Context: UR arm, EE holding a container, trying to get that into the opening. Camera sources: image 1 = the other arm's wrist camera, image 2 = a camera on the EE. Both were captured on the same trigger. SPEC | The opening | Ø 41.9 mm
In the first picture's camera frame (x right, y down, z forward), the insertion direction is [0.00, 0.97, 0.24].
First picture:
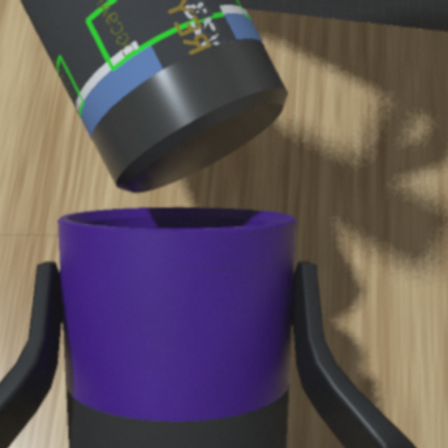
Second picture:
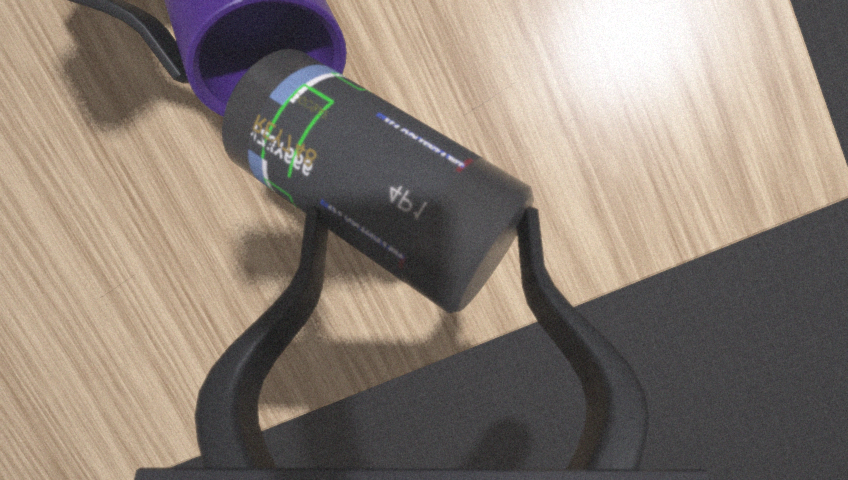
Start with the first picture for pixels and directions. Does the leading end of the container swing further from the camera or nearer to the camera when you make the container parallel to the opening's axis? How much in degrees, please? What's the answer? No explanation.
Further, 13°
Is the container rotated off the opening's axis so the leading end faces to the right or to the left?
Right
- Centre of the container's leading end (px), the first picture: (205, 151)
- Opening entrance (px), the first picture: (177, 216)
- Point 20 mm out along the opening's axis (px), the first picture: (176, 117)
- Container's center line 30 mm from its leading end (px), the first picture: (139, 21)
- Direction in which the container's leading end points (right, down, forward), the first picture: [0.46, 0.89, 0.02]
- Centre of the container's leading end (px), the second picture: (270, 109)
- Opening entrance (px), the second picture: (272, 67)
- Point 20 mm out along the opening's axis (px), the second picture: (290, 113)
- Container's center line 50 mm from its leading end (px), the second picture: (399, 192)
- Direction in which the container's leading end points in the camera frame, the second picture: [-0.81, -0.54, 0.25]
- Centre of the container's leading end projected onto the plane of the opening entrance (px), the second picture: (259, 79)
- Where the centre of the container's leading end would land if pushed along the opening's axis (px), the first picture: (205, 215)
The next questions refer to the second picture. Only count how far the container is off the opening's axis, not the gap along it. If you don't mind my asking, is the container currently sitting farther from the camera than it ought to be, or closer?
farther
